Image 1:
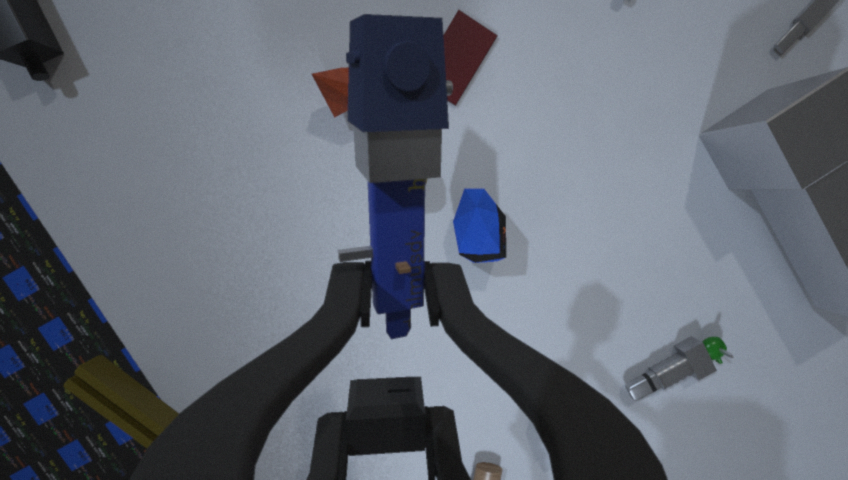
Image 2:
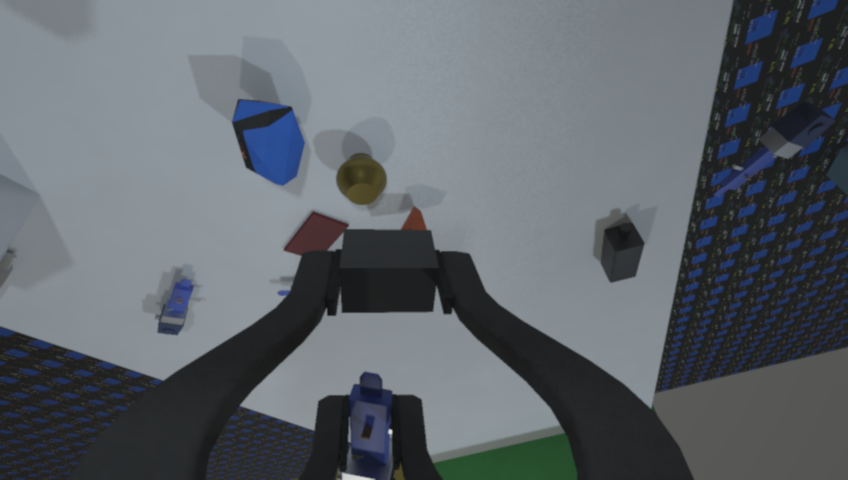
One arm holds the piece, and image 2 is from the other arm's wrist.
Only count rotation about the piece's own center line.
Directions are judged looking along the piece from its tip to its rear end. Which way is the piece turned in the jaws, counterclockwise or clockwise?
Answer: clockwise
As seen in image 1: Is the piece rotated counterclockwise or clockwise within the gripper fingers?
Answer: counterclockwise
